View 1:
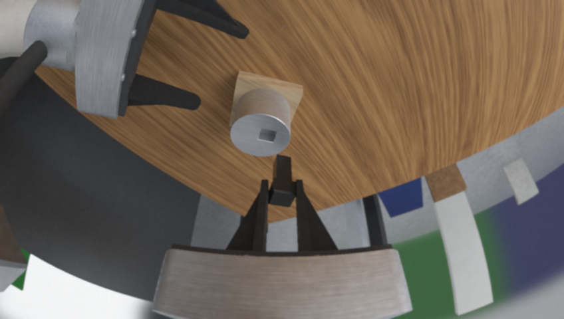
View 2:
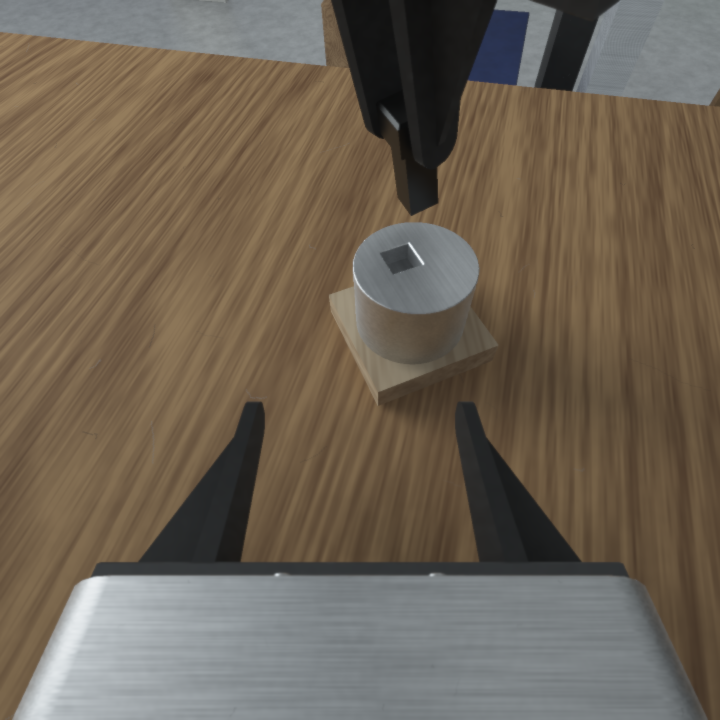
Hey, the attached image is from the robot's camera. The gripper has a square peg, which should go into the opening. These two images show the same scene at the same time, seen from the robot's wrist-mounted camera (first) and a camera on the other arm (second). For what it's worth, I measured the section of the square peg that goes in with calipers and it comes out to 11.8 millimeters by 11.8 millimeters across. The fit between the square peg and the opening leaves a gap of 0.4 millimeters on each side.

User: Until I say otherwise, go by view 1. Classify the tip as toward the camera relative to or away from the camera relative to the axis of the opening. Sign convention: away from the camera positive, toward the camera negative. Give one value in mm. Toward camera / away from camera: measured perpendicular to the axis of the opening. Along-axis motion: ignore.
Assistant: 18
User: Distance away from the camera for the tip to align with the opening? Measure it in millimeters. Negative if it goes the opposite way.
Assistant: -18
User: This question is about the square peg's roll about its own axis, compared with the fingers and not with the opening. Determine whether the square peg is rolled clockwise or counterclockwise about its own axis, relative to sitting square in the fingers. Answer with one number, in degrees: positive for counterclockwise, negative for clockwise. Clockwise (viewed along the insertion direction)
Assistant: -16
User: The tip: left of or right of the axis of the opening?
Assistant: Right
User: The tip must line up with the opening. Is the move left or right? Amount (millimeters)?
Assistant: 13 mm left
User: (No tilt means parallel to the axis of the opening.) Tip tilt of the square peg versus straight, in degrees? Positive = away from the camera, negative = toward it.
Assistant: +10°
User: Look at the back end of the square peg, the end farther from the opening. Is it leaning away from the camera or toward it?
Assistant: Toward it
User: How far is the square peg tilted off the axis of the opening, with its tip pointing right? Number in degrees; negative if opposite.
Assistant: 0
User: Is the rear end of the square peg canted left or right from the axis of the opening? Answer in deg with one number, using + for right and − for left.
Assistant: 0
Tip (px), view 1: (282, 160)
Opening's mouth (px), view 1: (267, 135)
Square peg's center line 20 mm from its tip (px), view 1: (282, 178)
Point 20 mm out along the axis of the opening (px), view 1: (265, 155)
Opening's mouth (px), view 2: (401, 257)
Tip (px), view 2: (417, 200)
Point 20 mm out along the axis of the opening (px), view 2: (403, 215)
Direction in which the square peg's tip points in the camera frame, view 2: [0.18, 0.44, 0.88]
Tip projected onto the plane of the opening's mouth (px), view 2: (415, 221)
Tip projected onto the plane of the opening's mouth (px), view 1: (282, 151)
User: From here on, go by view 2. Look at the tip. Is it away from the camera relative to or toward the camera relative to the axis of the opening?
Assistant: Away
